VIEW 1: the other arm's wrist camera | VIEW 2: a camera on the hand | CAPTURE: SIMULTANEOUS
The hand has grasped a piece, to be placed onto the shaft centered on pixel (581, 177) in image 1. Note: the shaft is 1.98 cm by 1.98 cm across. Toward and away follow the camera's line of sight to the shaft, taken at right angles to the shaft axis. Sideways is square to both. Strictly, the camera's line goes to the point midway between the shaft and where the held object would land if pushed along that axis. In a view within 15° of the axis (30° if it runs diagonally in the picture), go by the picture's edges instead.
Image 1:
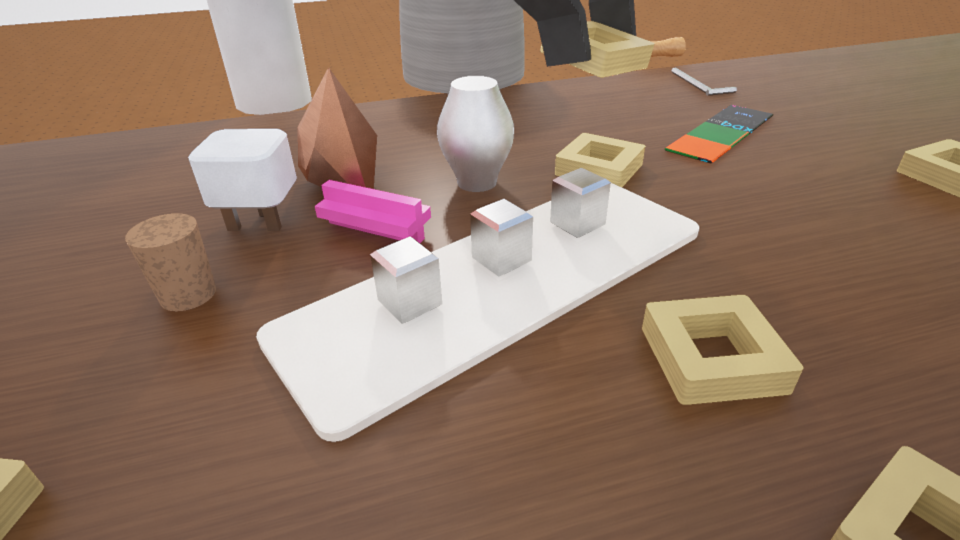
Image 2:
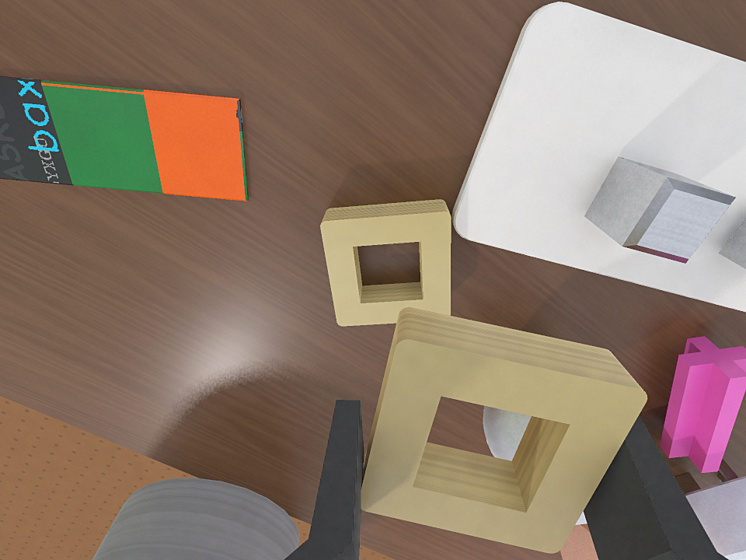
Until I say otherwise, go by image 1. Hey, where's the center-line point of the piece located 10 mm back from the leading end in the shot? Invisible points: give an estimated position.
(598, 40)

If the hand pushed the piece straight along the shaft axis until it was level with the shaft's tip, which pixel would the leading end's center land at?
(587, 128)

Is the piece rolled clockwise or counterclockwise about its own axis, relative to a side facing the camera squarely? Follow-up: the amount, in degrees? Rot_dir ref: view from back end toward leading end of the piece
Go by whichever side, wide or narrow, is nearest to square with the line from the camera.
clockwise, 34.3 degrees

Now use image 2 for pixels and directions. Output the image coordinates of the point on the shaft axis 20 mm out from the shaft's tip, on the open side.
(743, 260)

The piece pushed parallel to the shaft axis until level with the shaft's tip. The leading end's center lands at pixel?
(451, 311)

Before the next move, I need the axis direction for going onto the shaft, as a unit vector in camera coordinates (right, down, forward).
[0.03, -0.50, 0.87]

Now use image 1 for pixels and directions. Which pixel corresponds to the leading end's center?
(593, 59)

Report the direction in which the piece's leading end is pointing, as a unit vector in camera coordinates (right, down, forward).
[-0.13, 0.79, 0.60]

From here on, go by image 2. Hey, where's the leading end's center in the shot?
(476, 411)

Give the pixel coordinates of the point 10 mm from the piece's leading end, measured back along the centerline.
(483, 447)

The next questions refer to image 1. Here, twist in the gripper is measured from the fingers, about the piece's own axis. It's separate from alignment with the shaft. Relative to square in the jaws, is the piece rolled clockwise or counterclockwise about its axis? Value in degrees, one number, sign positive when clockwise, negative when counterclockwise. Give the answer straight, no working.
10.4

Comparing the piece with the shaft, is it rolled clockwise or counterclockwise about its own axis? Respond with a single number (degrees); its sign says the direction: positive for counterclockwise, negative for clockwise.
4.7

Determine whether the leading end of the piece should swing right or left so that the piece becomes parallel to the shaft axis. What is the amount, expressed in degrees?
right, 8.9 degrees

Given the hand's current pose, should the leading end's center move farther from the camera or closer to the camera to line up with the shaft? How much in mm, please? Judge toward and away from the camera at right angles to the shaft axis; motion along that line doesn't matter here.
closer, 64 mm

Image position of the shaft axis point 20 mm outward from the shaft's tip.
(585, 138)

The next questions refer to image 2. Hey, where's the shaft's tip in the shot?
(681, 225)

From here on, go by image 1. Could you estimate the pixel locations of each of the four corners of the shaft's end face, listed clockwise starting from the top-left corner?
(558, 176), (581, 167), (605, 178), (582, 188)

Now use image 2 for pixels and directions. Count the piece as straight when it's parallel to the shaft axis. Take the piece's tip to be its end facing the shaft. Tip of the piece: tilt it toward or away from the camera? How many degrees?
Toward, 8.6°
